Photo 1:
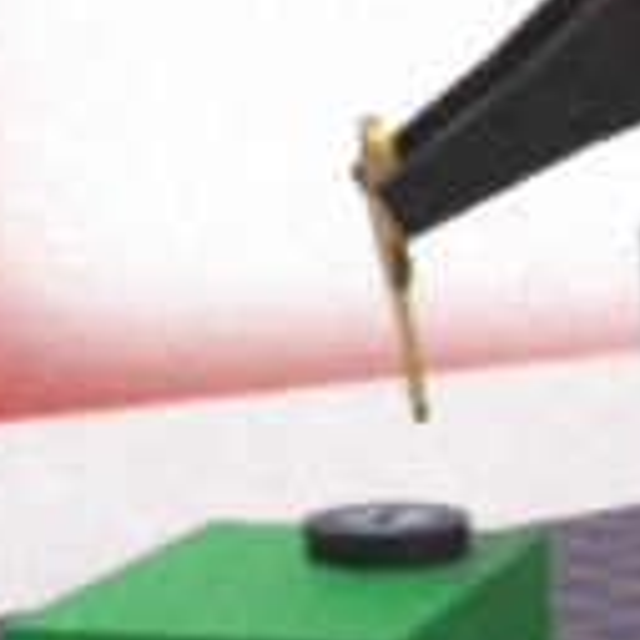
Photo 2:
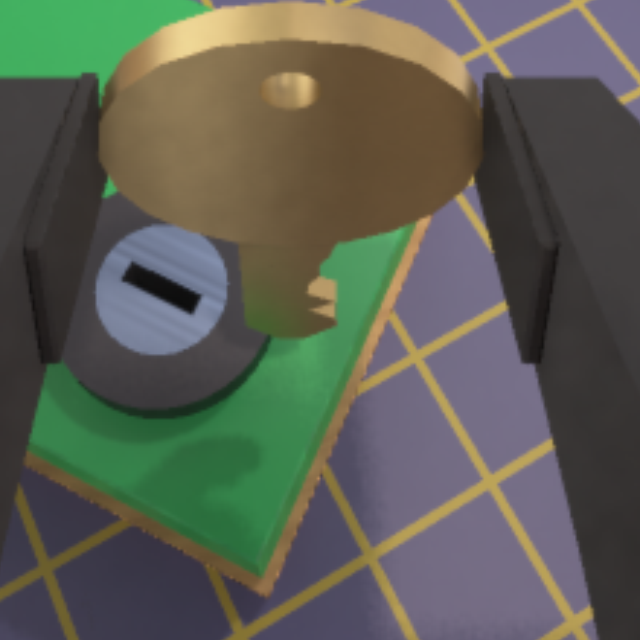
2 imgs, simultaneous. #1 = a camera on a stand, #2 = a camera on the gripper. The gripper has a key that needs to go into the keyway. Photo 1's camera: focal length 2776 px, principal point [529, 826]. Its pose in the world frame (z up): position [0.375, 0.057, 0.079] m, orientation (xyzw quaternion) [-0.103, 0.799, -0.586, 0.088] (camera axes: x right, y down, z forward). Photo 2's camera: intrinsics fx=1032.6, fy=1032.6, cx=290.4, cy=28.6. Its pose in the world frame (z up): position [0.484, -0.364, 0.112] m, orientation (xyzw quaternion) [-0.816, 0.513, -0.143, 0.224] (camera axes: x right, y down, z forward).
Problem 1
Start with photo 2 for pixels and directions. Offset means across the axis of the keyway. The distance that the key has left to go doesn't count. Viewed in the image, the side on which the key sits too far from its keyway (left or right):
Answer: Right
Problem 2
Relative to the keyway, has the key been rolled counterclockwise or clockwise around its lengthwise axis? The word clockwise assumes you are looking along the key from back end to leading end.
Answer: counterclockwise
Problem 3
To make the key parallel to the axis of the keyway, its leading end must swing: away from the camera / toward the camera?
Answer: away
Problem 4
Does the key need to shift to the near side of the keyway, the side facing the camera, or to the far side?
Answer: far
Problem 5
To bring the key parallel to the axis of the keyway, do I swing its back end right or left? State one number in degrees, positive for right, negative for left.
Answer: -1.3
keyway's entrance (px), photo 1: [387, 517]
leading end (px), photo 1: [421, 421]
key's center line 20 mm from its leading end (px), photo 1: [399, 293]
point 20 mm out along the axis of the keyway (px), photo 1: [382, 385]
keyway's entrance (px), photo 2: [161, 287]
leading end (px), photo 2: [291, 328]
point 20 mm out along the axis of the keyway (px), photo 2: [139, 224]
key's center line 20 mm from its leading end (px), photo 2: [291, 231]
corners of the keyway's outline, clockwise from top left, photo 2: [131, 260], [203, 295], [192, 315], [120, 280]
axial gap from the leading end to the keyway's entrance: 12.1 mm
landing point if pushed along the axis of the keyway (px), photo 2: [291, 358]
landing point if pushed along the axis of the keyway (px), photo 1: [423, 498]
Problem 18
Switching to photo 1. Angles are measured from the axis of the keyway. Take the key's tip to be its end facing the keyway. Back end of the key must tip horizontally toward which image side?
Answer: Right
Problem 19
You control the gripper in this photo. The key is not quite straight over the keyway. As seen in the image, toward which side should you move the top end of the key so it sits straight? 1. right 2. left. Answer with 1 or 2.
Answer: 1
